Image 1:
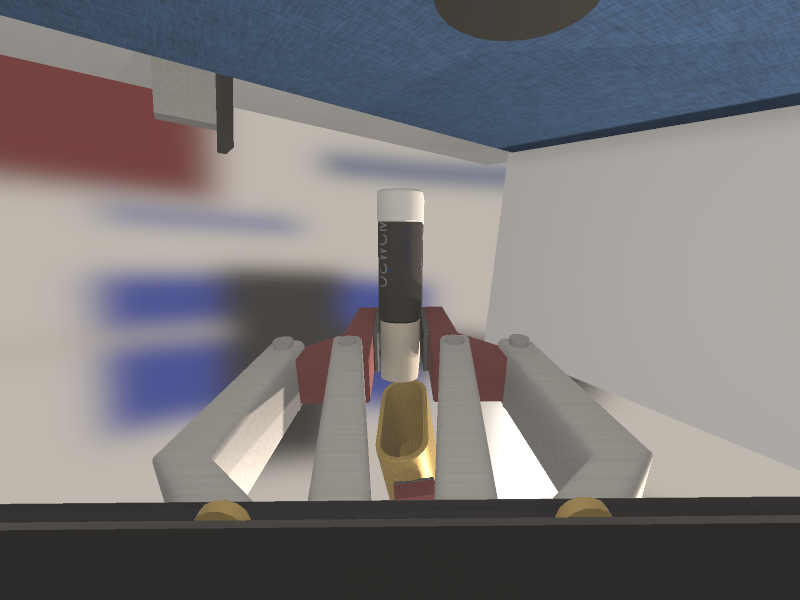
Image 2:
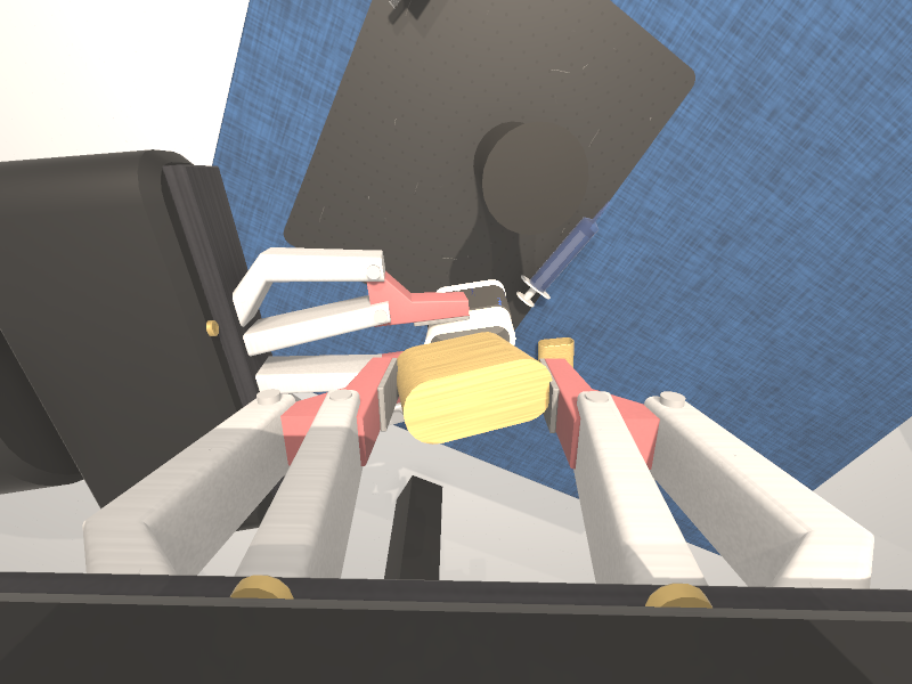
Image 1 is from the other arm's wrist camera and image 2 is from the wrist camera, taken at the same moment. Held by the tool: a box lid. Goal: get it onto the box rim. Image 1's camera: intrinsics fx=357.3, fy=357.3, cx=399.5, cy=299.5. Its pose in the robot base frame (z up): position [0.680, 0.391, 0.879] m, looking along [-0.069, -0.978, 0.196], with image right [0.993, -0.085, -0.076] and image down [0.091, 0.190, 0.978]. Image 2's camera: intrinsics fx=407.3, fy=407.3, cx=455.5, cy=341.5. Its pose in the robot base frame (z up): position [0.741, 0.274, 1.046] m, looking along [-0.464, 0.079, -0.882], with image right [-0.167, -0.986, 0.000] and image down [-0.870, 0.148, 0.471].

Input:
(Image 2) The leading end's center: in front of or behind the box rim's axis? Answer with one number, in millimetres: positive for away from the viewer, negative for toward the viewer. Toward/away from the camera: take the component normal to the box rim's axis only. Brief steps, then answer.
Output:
Image 2: leading end at [452, 363], box rim at [469, 343]
Image 1: leading end at [402, 414], box rim at [402, 363]
Let g be the gap along the axis, d the offset away from image 2's camera, and s the offset to the right in image 2
s ≈ -5.5 mm
In image 2 it looks 6.3 mm out along the axis: 0.41 g + 0.91 d + 0.04 s = 6.3
In image 1 it looks 16.2 mm out along the axis: 0.94 g + 0.04 d - 0.34 s = 16.2
Solving: g = 15.2 mm, d = 0.3 mm
Answer: 0.3
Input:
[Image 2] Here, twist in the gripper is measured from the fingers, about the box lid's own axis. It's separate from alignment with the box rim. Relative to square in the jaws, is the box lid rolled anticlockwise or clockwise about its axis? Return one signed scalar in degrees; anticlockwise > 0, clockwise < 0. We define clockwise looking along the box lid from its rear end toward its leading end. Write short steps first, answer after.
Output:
Across its leading end, its midline runs from [394, 376] to [506, 351]
Square in the fingers, that would run from [393, 367] to [507, 360]
So it's rolled about 9° anticlockwise
Answer: 9
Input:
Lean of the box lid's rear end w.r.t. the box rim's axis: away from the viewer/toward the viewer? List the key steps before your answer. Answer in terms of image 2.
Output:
Leading end at [452, 363]
30 mm back along its center line: [477, 396]
If it were straight, that would be at [447, 419]
The difference has a component of 20.8 px toward the viewer
At about 3.5 px/mm, that's 20.8 / 3.5 = 5.9 mm
Its rear end leans asin(5.9 / 30) = 11° that way, so its leading end points away from the viewer
Answer: Toward
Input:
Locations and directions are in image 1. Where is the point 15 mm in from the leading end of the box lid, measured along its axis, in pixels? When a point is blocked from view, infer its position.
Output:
[410, 447]
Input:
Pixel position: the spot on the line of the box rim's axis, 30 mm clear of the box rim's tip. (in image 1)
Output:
[401, 446]
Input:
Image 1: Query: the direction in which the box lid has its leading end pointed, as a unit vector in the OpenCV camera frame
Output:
[-0.17, -0.89, -0.41]
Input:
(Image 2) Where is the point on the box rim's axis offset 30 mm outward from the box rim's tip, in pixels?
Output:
[470, 387]
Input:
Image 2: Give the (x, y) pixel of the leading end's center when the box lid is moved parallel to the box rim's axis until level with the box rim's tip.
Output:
[453, 343]
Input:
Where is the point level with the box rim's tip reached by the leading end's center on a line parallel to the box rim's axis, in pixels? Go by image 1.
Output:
[403, 369]
